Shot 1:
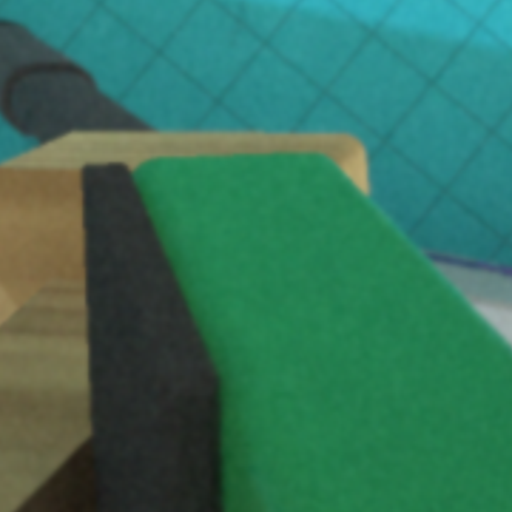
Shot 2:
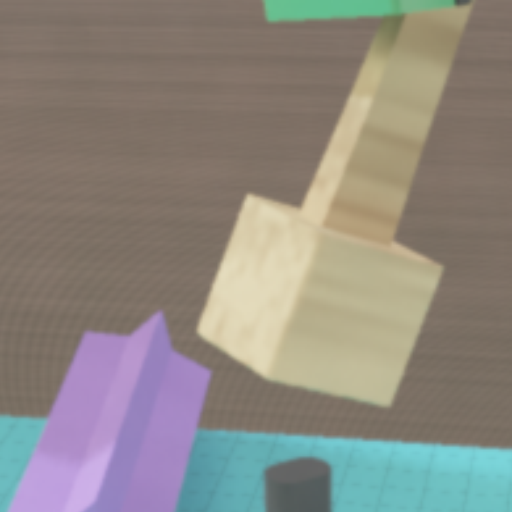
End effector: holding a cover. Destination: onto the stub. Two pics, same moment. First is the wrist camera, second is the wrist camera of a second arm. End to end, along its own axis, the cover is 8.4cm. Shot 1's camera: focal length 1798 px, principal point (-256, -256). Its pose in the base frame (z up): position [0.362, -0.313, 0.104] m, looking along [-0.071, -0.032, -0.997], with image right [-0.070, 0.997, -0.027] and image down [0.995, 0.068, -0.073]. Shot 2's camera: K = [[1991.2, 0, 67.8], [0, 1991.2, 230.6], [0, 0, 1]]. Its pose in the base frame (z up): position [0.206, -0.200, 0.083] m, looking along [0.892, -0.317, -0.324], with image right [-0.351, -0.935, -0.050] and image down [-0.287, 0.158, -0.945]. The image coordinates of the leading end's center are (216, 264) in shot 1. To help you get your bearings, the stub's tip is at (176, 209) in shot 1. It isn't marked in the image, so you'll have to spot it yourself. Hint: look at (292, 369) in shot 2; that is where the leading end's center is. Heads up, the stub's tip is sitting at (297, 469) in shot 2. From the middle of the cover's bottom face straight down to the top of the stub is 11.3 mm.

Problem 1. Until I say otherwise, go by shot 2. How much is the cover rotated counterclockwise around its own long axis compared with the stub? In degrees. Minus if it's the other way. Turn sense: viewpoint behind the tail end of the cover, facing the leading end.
0.4
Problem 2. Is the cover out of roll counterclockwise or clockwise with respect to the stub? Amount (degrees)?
counterclockwise, 0.4°
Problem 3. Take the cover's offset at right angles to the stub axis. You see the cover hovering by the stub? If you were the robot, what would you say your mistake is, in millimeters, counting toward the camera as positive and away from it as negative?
-1 mm
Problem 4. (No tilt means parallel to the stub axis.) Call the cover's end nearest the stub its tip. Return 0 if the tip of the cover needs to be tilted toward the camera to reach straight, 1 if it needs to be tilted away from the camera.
1
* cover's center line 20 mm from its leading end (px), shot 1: (130, 343)
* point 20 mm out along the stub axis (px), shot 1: (258, 279)
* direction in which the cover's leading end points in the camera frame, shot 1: [0.44, 0.07, 0.90]
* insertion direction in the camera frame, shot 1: [0.03, 0.07, 1.00]
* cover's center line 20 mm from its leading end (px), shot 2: (358, 194)
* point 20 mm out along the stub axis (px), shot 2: (295, 296)
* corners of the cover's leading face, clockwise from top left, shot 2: (192, 331), (314, 360), (393, 408), (267, 380)
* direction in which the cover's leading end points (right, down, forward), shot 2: [-0.33, 0.93, 0.14]
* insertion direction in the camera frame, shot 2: [0.05, 0.94, 0.32]
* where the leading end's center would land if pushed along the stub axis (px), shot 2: (293, 465)
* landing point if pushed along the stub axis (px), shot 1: (174, 226)
